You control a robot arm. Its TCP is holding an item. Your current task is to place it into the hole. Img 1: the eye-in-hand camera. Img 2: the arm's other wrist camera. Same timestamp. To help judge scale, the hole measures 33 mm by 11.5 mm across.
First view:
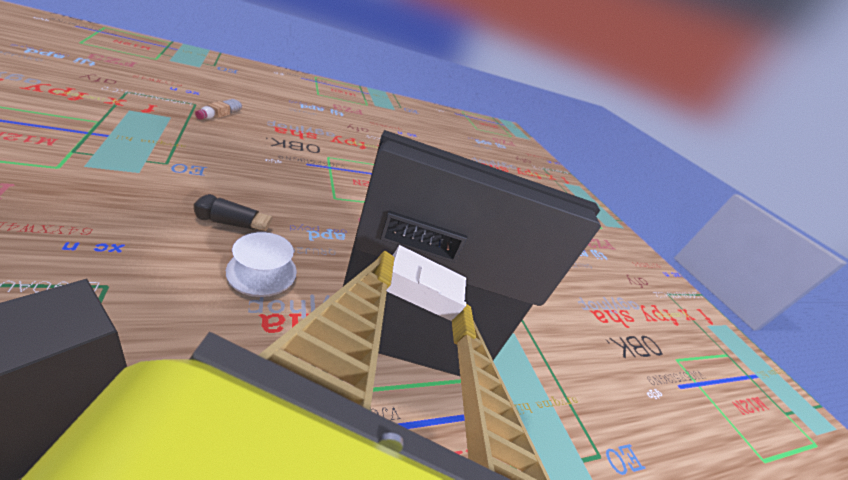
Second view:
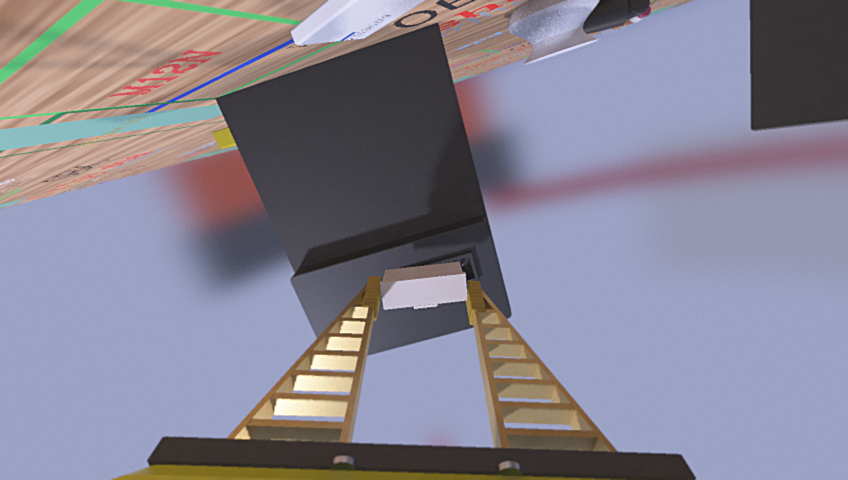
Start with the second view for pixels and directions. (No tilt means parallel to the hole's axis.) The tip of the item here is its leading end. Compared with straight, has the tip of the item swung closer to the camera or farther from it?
farther
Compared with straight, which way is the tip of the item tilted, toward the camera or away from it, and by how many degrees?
Away from the camera, 4°
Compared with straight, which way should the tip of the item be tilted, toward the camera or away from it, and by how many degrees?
Toward the camera, 4°
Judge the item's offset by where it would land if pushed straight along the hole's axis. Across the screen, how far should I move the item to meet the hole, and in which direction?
6.7 mm to the right
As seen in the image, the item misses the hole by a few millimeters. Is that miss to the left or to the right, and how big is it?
To the left, 6.7 mm
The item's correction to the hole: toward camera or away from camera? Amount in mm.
Away from camera, 5.3 mm.
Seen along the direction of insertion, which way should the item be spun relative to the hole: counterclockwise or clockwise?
It should be spun counterclockwise.
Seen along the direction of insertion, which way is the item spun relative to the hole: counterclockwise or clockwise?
It's spun clockwise.
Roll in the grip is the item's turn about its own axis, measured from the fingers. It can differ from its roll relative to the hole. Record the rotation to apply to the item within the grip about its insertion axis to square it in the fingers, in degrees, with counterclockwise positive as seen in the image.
-10°
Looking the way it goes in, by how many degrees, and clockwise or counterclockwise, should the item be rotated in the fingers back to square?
It should be rotated 10° clockwise back to square.
